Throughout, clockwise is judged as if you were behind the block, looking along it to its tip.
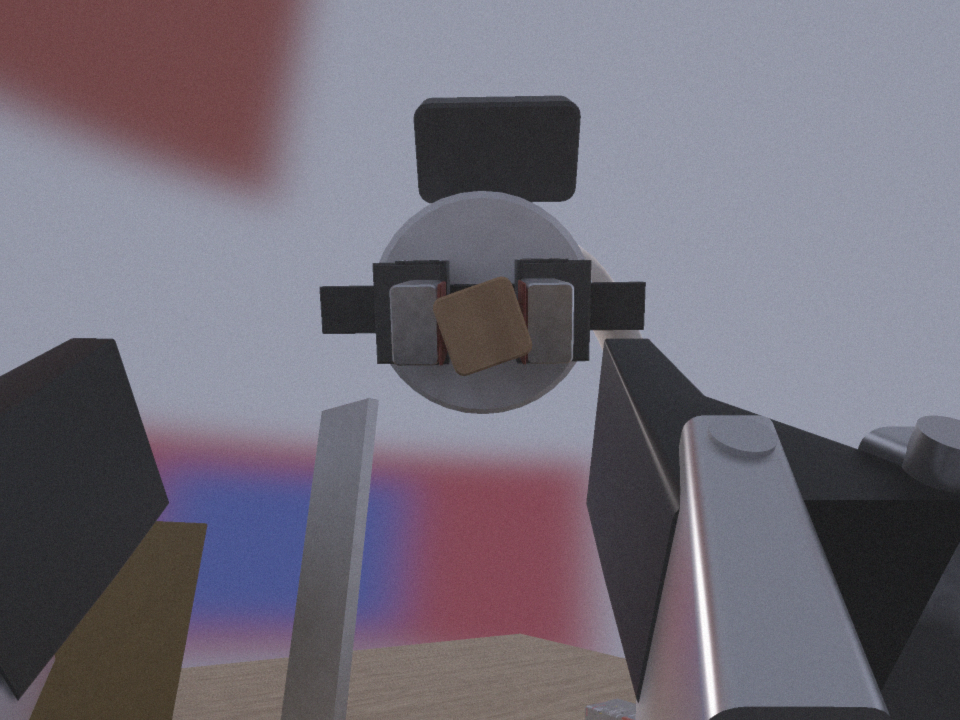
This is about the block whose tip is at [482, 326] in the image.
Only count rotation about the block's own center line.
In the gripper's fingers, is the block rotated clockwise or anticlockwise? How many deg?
Clockwise, 18.7 degrees
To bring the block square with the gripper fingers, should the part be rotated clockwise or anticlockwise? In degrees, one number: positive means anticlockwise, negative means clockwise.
18.7
